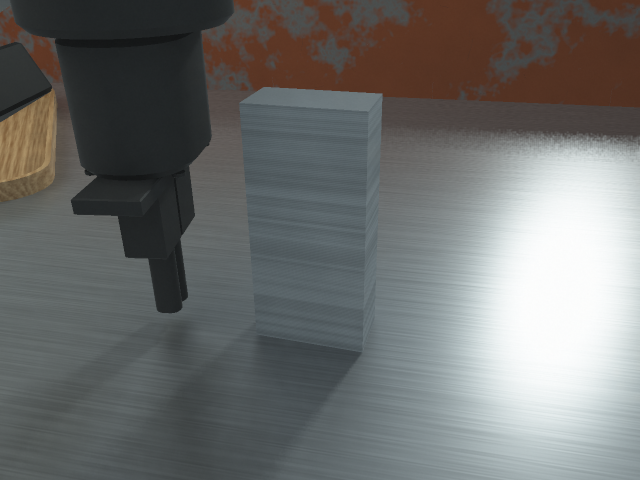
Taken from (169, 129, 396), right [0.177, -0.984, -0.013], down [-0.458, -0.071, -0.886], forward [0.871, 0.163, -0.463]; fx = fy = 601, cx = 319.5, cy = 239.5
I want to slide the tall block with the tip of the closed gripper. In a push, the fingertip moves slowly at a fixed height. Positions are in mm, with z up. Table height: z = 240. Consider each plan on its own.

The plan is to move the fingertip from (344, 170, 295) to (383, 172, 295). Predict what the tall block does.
It starts to tip over.

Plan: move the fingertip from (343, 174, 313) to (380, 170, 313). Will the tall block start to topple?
Yes.
